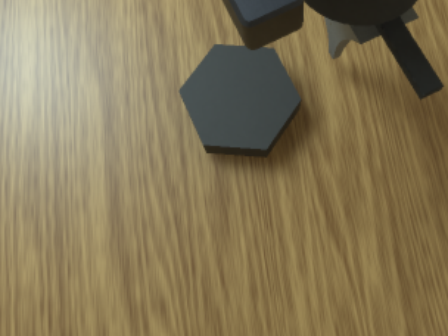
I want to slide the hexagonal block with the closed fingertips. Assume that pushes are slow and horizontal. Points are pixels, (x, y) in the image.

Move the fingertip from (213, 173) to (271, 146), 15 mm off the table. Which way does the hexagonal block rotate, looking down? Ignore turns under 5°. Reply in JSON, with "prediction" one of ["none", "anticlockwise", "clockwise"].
{"prediction": "anticlockwise"}
